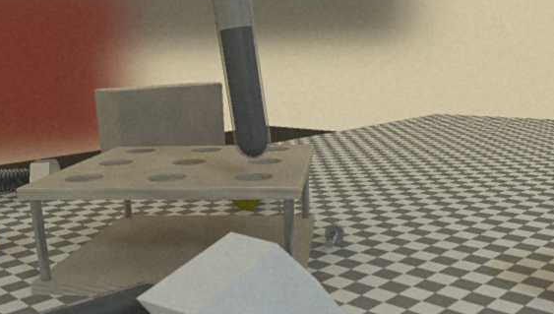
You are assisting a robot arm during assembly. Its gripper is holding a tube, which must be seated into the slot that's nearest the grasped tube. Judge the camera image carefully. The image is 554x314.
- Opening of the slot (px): (253, 176)
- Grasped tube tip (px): (255, 158)
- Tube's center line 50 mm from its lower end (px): (239, 50)
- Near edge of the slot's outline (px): (253, 180)
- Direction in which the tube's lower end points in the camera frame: [0.14, 0.96, 0.23]
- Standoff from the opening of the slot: 0.9 cm
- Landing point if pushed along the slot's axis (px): (256, 177)
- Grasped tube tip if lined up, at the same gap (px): (252, 157)

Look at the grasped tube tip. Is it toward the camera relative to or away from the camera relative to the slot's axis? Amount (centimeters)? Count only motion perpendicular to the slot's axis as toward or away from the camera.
Hard to tell from this view: probably between 1.0 cm toward and 0.1 cm away. I'd look again from closer, or from another side.

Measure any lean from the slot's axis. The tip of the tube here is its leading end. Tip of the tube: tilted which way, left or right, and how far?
6.3° to the right

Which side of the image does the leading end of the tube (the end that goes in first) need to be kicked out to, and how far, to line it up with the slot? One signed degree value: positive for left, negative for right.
6.3°

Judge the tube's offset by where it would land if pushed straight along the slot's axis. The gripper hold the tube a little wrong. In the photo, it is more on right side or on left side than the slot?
Right side

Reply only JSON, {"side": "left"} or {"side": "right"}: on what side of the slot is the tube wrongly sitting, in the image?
{"side": "right"}
